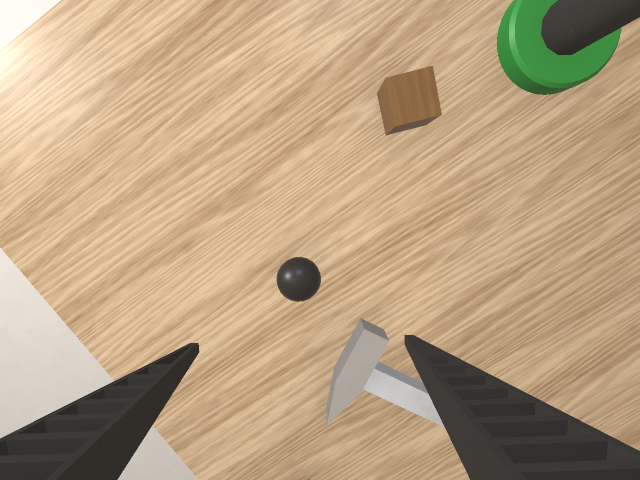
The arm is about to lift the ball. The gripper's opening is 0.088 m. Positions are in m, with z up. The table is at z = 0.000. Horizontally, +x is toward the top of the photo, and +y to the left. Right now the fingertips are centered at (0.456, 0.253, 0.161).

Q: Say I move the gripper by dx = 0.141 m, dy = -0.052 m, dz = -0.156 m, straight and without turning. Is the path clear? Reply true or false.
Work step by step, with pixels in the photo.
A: Path of the gripper's tip: (301, 343) to (371, 103)
Height above the table: 0.161 m to 0.005 m
After 0.179 m, a finger hits the wooden cube at (422, 119).
Answer: false
